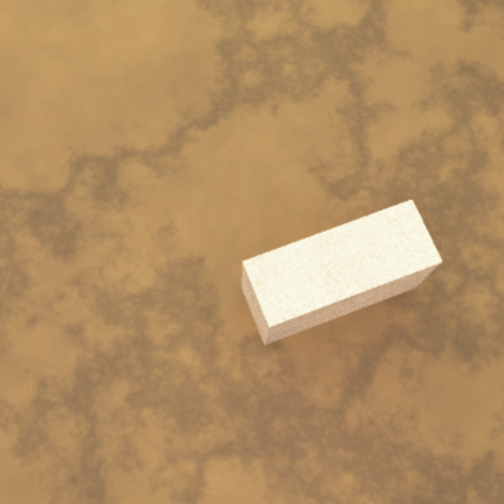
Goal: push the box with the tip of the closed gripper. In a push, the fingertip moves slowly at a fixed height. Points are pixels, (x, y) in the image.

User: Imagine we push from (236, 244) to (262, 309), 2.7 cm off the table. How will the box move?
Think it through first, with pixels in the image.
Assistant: In the image, it goes mostly down.
The center of mass is at (334, 275).
The push's line passes left of the center of mass.
Pushing down, left of the center of mass, turns it counterclockwise.
Answer: It slides, and turns counterclockwise by about 25° (seen from above).
